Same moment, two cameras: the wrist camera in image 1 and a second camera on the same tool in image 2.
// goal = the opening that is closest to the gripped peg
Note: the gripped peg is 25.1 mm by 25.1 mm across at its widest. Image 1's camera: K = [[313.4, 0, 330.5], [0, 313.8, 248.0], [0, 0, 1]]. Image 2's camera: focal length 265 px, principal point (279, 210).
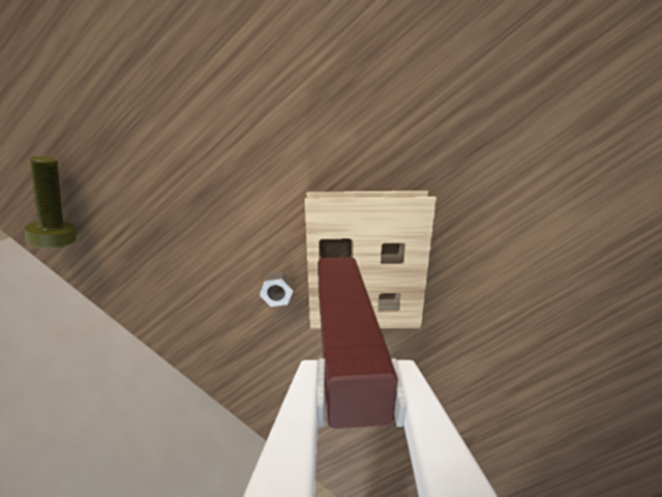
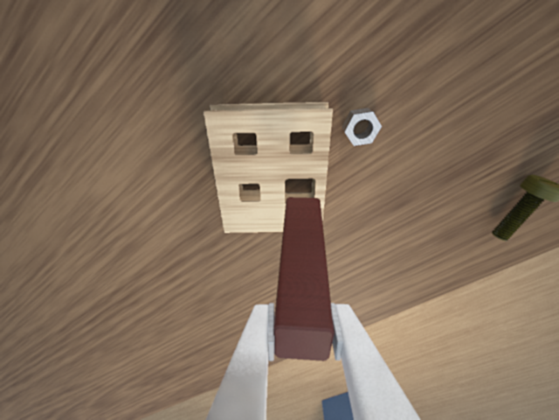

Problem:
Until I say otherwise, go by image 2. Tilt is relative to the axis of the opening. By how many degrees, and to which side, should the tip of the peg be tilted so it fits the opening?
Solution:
4° to the left
